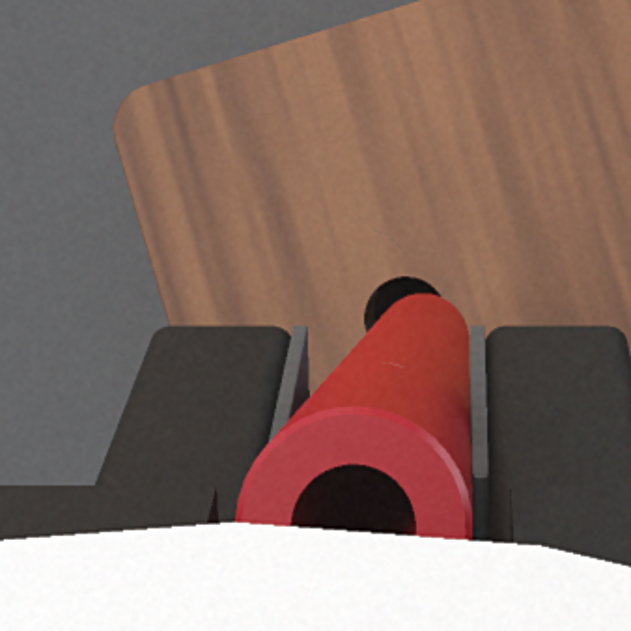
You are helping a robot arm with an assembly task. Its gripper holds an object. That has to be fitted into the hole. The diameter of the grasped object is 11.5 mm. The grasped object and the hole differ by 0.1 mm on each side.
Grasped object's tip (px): (422, 340)
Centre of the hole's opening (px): (405, 318)
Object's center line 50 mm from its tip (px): (409, 376)
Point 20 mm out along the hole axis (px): (400, 327)
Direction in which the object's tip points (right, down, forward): [0.00, 0.09, 1.00]
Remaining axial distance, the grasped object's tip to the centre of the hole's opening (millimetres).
Hard to tell when looking along the axis: about 19 to 45 mm. A look from the side would settle it.
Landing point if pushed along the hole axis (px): (427, 325)
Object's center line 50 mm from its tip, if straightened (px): (410, 377)
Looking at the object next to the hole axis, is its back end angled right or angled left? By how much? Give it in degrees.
0°
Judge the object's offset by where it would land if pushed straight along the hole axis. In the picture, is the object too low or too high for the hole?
It's too low in the picture.
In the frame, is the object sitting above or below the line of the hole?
Below
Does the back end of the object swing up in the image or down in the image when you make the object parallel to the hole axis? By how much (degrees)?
0°
